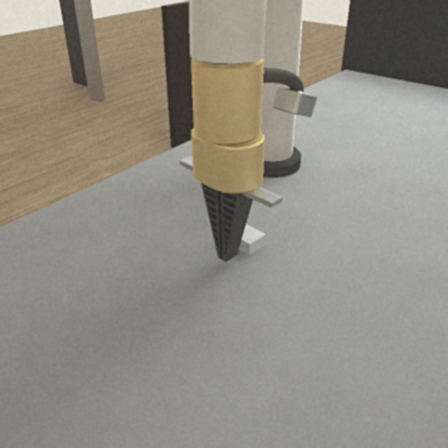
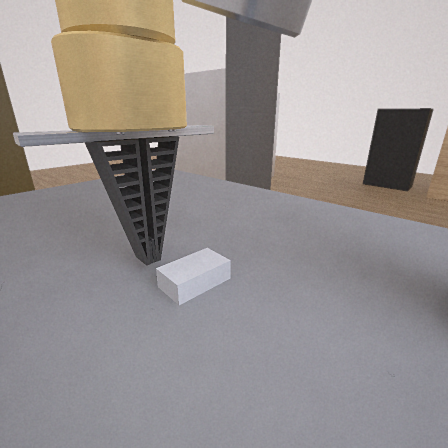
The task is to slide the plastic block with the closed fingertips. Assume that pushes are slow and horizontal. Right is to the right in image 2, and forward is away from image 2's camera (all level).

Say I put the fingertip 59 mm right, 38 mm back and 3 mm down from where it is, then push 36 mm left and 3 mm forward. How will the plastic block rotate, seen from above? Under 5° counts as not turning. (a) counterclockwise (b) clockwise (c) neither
b
